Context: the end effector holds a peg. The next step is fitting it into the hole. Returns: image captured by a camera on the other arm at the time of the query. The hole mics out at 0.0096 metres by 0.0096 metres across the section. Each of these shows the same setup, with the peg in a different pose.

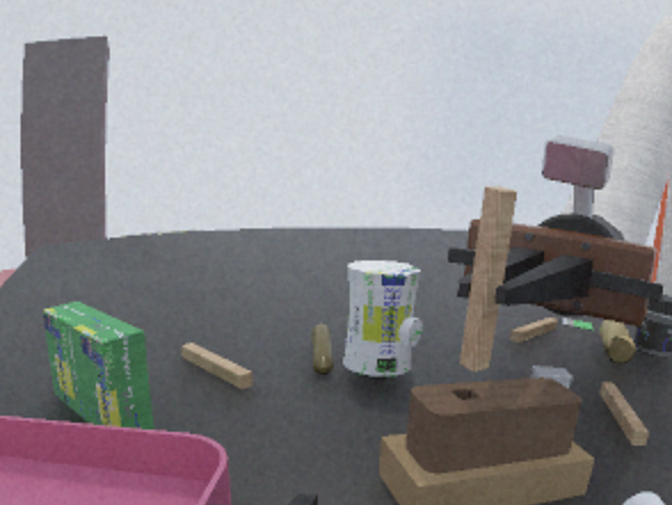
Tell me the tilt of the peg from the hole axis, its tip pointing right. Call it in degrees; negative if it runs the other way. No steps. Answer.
-1.1

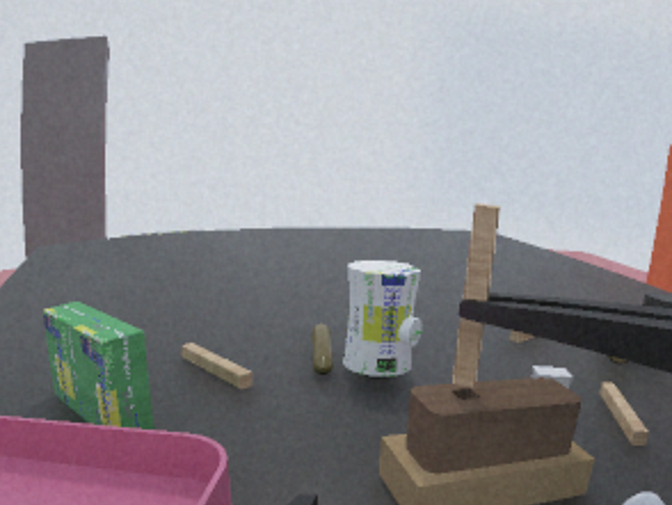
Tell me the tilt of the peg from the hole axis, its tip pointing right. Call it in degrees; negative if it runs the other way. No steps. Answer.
-0.3

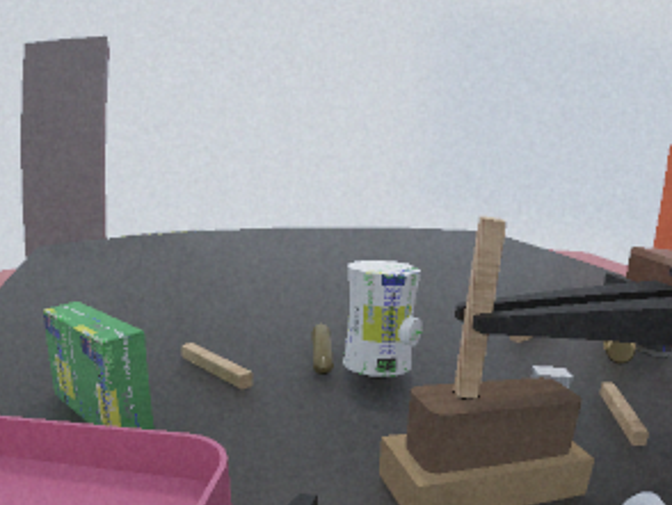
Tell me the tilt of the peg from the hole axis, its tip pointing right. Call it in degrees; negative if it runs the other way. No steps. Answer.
-1.3

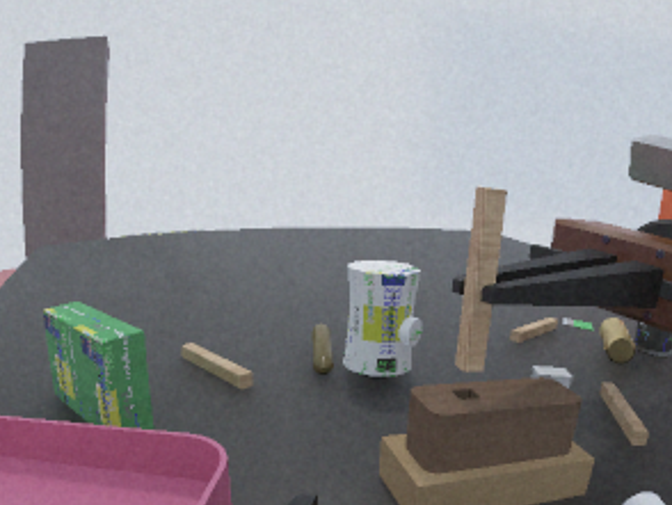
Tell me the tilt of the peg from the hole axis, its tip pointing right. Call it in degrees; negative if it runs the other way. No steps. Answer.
0.1

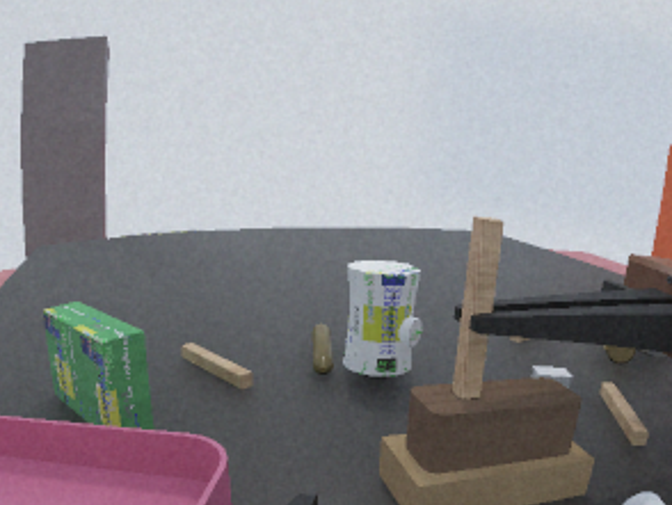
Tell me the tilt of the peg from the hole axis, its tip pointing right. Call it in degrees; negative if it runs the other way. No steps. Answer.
0.0

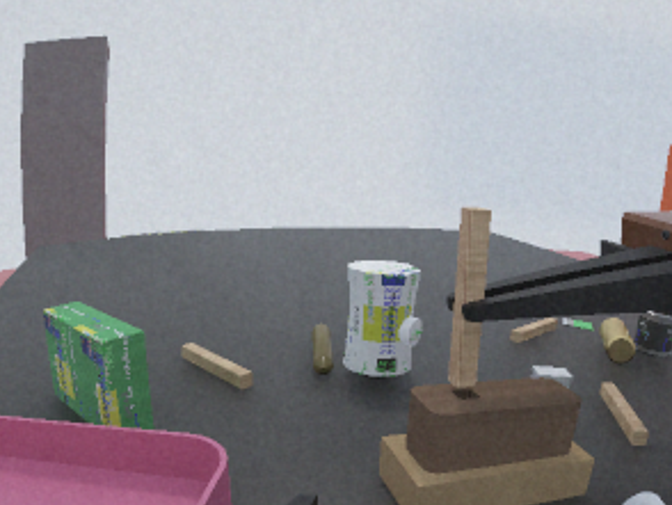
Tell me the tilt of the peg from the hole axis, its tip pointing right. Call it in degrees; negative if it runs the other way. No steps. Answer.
2.2

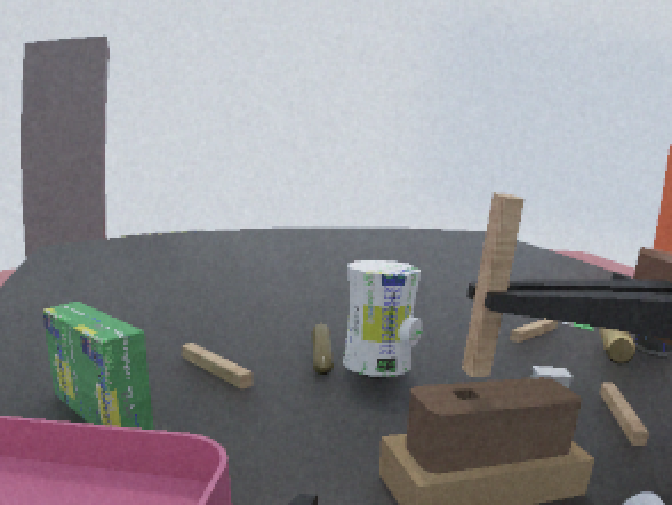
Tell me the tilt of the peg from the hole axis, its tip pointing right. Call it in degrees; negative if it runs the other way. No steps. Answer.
-2.7

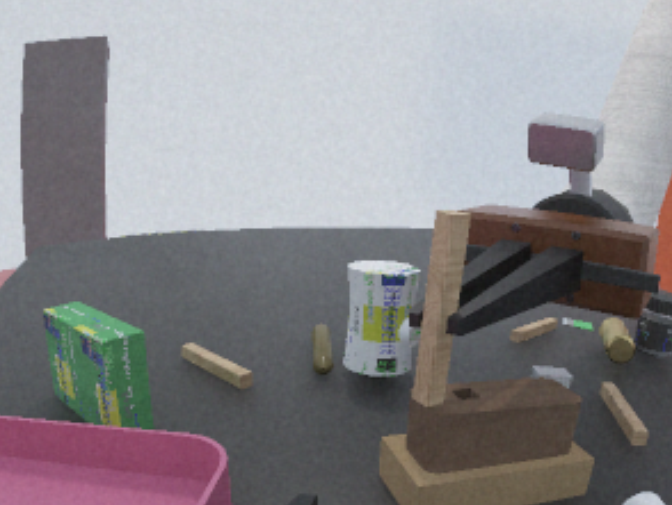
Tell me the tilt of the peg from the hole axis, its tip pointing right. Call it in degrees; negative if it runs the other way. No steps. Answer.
-1.5
